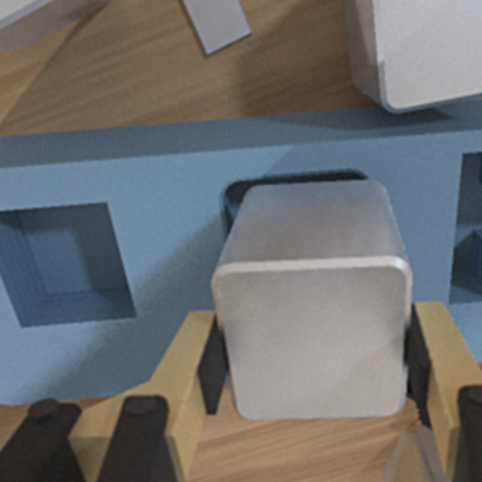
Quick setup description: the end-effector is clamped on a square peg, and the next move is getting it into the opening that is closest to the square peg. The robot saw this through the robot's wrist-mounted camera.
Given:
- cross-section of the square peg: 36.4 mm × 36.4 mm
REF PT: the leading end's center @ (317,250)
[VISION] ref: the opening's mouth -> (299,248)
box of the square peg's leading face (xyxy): [247, 182, 382, 308]
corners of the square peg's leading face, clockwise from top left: (247,189), (382,182), (379,303), (261,308)
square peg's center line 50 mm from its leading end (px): (314,350)
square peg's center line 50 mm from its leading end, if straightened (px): (342,342)
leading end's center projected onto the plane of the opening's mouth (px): (316,247)
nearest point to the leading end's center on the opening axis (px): (300,251)
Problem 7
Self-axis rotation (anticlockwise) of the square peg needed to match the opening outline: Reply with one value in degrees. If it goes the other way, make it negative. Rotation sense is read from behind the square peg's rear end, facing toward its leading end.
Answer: 0.0
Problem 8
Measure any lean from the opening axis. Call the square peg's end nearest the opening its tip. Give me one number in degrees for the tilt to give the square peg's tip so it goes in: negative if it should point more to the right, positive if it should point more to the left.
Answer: +6.3°
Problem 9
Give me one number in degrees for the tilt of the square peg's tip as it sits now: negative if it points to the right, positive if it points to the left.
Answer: -6.3°
